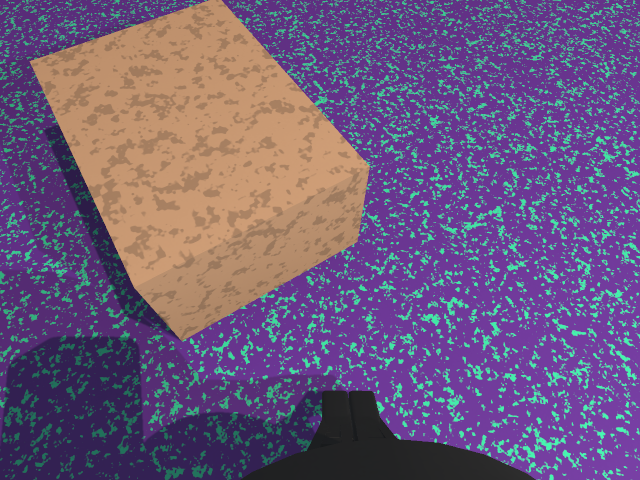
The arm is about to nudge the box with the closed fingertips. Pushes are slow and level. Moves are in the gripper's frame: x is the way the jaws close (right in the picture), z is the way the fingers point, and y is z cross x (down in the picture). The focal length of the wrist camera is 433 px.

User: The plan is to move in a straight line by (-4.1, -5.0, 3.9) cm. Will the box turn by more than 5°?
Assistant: No

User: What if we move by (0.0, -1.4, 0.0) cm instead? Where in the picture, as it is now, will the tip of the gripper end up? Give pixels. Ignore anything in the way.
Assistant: (348, 362)
